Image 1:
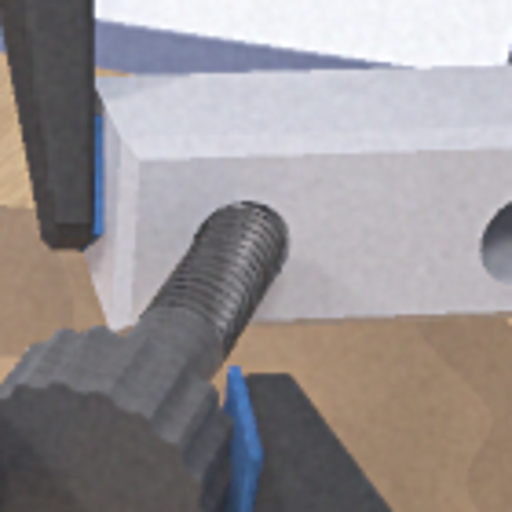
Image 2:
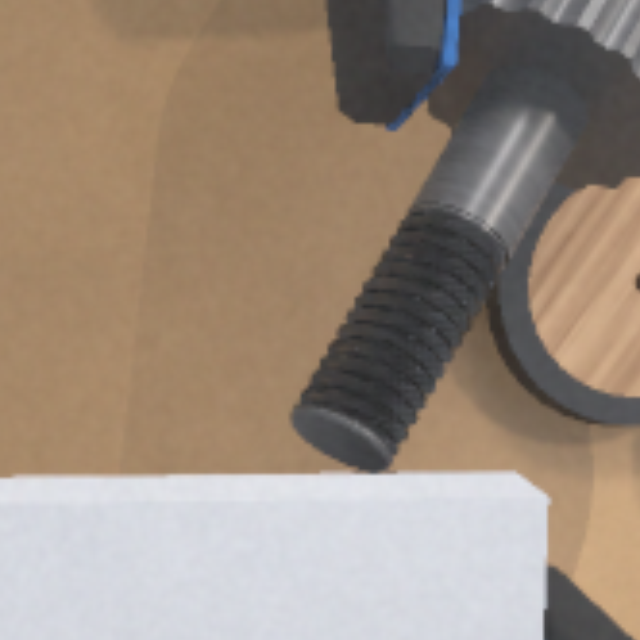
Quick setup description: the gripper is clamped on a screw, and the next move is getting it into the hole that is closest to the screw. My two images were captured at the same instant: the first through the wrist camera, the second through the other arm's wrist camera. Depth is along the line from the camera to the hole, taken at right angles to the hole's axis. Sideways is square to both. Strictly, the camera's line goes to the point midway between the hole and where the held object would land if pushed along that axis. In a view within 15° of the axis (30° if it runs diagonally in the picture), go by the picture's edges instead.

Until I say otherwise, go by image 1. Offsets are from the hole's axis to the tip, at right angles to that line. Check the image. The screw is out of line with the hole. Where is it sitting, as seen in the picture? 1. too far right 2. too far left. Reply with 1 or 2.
1
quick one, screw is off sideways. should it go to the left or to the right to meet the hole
to the left
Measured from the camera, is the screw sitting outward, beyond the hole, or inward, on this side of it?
Inward
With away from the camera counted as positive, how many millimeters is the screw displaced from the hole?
-2 mm
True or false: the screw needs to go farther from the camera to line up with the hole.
True
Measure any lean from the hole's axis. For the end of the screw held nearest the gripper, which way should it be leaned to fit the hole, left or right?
right
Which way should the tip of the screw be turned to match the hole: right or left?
Left
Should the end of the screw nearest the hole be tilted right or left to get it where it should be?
left
